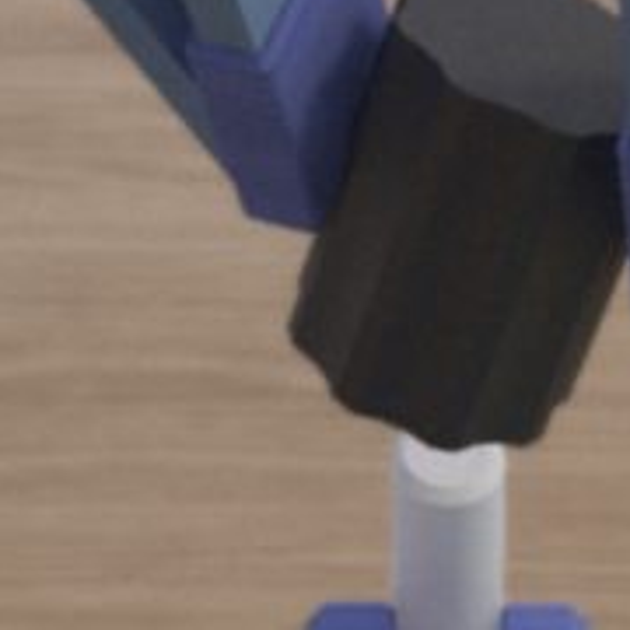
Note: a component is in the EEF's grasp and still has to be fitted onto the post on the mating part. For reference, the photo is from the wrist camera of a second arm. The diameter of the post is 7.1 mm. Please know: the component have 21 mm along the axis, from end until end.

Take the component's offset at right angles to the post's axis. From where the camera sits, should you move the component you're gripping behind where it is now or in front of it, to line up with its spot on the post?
Behind
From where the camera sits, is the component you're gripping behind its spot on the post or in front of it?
In front
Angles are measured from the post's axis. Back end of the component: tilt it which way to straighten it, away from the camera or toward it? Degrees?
Toward the camera, 6°
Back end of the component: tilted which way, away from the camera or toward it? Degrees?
Away from the camera, 6°
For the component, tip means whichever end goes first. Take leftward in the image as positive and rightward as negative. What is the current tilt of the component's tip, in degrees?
18°
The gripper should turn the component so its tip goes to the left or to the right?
So the tip goes to the right.
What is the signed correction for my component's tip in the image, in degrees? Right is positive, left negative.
18°
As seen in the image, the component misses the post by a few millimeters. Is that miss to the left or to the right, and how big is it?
To the left, 1 mm
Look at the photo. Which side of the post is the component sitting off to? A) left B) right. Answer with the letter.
A
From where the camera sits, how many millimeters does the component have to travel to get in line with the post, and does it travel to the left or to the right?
1 mm, to the right
